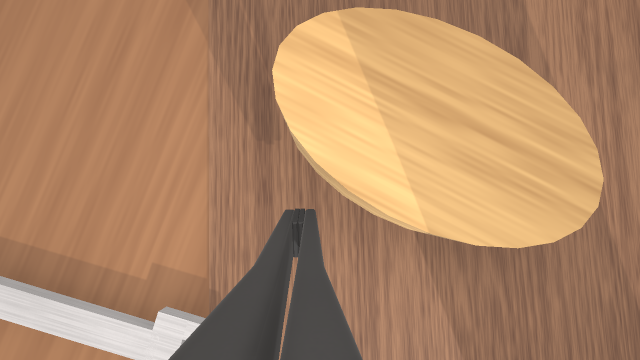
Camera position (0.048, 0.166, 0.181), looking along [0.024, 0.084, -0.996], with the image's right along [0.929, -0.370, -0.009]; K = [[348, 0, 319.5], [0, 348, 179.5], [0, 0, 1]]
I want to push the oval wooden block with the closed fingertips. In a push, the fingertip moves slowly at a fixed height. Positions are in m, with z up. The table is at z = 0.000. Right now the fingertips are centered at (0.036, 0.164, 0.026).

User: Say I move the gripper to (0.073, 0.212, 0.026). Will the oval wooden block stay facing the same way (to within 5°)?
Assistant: No

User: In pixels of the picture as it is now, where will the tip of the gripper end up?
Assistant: (336, 95)
